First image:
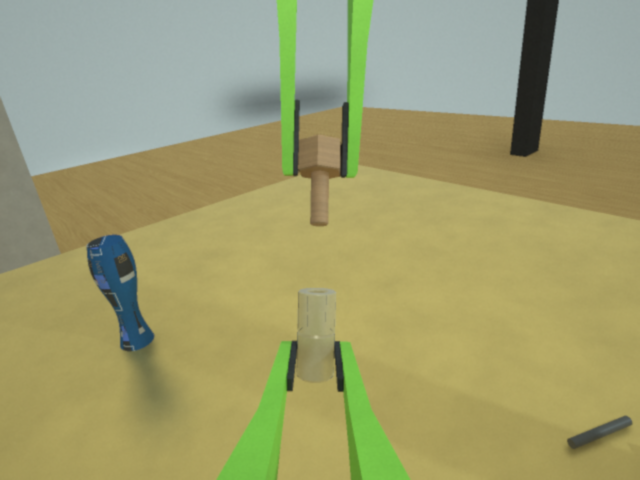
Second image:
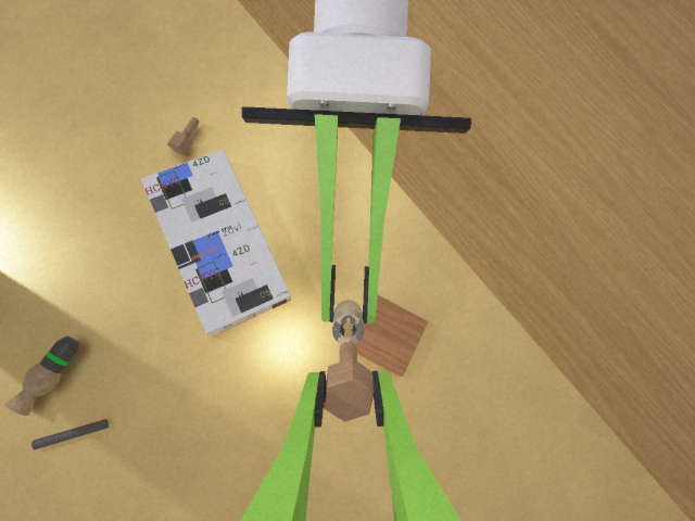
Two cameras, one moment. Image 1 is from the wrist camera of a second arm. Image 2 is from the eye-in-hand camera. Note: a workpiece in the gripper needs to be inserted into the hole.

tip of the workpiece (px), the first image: (319, 224)
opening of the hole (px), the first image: (317, 291)
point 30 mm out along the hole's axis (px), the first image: (319, 217)
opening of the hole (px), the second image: (348, 330)
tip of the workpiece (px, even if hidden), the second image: (348, 348)
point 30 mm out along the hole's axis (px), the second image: (348, 350)
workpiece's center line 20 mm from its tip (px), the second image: (348, 376)
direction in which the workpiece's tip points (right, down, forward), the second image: [0.00, -0.36, 0.93]
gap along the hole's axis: 27.1 mm
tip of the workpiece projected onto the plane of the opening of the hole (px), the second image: (348, 330)
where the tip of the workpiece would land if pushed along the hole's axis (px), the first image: (317, 291)
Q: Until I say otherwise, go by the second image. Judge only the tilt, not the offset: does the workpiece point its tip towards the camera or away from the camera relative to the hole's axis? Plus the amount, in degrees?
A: 13° towards
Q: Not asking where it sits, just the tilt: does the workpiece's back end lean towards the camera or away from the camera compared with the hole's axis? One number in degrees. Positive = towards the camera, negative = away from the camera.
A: -13
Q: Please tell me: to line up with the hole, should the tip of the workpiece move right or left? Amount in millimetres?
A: 0.1 mm right
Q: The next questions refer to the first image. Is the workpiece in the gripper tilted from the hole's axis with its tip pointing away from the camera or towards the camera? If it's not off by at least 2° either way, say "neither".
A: towards
